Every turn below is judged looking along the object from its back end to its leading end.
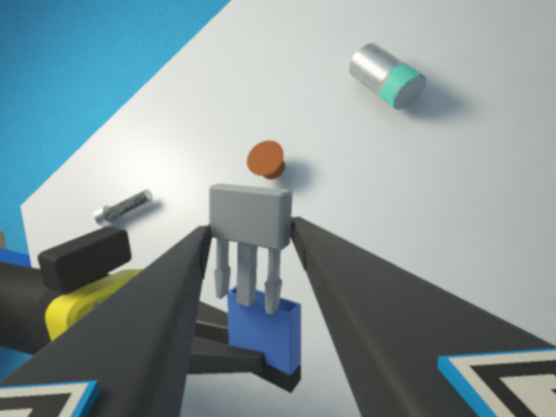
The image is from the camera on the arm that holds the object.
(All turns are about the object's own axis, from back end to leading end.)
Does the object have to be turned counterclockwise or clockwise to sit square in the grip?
Counterclockwise
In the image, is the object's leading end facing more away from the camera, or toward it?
Away
